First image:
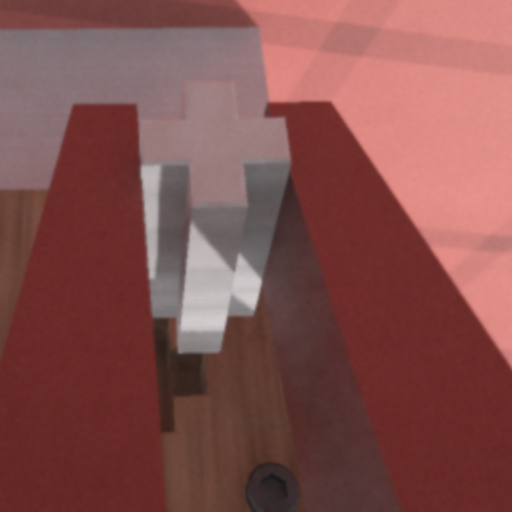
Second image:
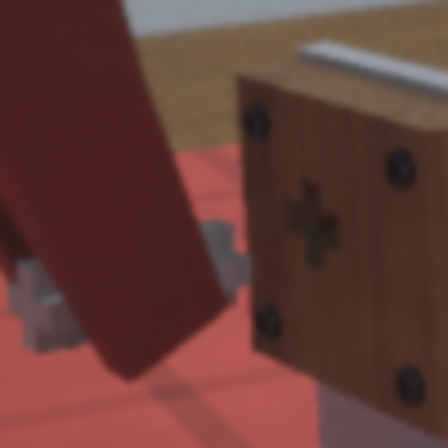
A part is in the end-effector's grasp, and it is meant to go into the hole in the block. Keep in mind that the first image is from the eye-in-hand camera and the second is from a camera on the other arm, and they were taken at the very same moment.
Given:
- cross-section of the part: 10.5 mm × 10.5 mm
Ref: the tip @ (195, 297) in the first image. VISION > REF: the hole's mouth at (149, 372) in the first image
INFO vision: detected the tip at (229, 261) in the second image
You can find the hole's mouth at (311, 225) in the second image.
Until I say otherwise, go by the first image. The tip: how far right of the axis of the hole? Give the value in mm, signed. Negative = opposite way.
3.5

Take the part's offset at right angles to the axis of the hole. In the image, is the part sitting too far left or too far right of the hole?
Right

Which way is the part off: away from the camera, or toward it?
away

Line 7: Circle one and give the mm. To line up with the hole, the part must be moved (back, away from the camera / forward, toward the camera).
Forward, toward the camera, 4.2 mm

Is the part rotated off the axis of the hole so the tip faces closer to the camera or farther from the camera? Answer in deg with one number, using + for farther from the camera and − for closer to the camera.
1

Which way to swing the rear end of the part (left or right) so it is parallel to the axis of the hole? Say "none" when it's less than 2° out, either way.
none
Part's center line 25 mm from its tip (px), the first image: (211, 162)
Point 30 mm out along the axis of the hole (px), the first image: (161, 232)
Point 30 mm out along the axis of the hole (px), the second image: (99, 275)
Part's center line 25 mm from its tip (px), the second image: (51, 303)
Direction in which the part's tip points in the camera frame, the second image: [0.81, -0.15, 0.57]
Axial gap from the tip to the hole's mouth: 9.8 mm
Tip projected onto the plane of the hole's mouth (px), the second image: (295, 245)
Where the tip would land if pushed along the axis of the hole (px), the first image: (188, 337)

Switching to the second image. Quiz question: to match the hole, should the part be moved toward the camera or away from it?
Toward it
